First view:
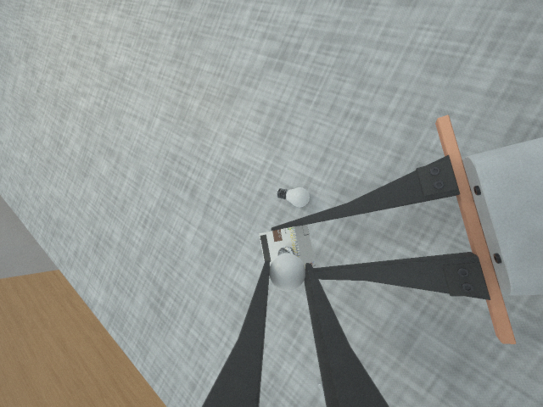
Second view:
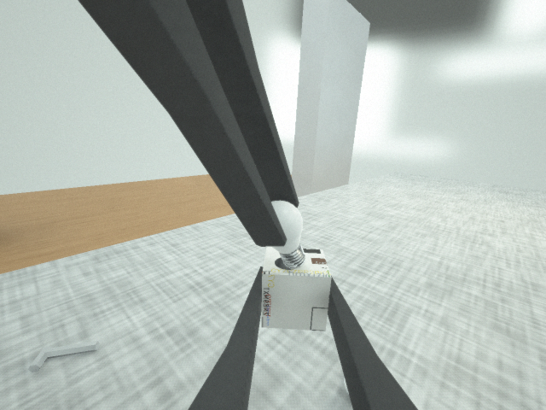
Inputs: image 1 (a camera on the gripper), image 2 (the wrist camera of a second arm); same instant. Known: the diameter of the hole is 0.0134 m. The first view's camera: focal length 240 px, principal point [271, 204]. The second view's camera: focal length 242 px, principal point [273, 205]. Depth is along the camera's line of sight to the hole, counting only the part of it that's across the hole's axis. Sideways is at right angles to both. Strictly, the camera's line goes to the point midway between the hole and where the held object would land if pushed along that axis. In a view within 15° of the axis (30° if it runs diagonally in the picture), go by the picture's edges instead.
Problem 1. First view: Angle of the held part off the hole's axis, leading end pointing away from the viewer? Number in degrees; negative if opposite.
14

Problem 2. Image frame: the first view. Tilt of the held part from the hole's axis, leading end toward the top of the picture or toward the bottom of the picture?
Up

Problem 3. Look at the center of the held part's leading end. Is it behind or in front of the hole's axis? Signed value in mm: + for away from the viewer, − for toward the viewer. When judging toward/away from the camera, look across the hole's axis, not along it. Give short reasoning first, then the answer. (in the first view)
The first view: leading end at [286, 253], hole at [286, 258]
The second view: leading end at [295, 260], hole at [287, 263]
Let g be the gap along the axis, d the offset away from the first view's camera, and s the offset downward in the first view
s ≈ -3.4 mm
In the first view it looks -1.3 mm out along the axis: 0.4 g + 0.92 d + 0.02 s = -1.3
In the second view it looks 1.6 mm out along the axis: 0.87 g + 0.48 d - 0.14 s = 1.6
Solving: g = 2.7 mm, d = -2.5 mm
So: -2.5

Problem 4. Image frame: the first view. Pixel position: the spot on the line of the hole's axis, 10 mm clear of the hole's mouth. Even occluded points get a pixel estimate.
[281, 261]

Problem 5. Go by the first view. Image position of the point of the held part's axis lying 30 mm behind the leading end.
[287, 275]

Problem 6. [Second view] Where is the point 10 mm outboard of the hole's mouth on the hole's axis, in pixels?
[288, 245]

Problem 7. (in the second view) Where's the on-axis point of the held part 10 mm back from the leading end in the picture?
[289, 247]

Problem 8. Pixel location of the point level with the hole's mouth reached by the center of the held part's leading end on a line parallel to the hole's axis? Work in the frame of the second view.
[294, 264]

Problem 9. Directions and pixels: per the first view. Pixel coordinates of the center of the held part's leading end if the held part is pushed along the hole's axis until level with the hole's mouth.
[287, 252]
